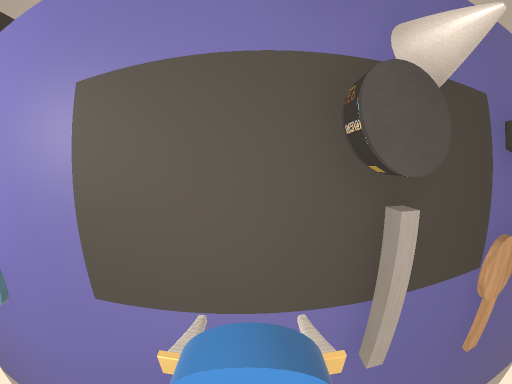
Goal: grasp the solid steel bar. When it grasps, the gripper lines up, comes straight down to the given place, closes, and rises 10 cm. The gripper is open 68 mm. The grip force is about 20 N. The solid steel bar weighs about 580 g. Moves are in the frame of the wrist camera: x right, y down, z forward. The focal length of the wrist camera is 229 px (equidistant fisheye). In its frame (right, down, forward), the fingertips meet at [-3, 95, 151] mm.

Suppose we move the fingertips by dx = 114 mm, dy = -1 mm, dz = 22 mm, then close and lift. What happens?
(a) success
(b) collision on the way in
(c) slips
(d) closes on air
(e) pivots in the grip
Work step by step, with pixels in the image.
Open fingertips: [345, 301] and [406, 289]
Their height above the table: 4 mm
Way in: clear.
The fingers overlap it by 19 mm from their tips.
Width at the pads: 19 mm
Once gripped, the pads press on it head-on.
Weight: about 580 g
Center of mass: [388, 297], 1 mm horizontally from the middle of where it's gripped
The pads can hold that.
Answer: a

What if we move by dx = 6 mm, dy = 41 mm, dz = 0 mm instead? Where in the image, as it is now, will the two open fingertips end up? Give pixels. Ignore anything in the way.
[217, 358] and [301, 357]

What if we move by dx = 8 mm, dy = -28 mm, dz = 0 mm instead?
[215, 287] and [311, 285]

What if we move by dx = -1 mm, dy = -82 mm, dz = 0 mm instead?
[199, 211] and [300, 210]

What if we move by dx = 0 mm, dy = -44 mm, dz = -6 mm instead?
[201, 268] and [302, 268]

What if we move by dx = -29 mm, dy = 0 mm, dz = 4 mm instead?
[171, 313] and [258, 317]
